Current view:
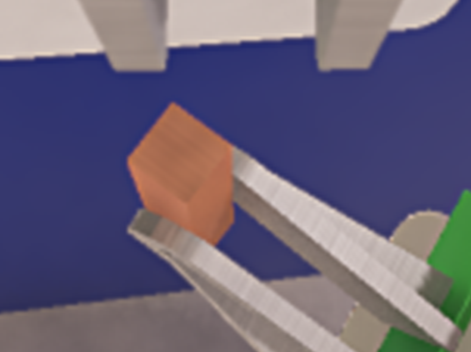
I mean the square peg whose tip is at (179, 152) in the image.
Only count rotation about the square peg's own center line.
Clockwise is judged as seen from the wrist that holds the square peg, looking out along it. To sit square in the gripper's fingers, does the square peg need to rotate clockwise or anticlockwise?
clockwise
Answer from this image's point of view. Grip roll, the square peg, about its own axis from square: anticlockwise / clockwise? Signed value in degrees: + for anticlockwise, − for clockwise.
-7
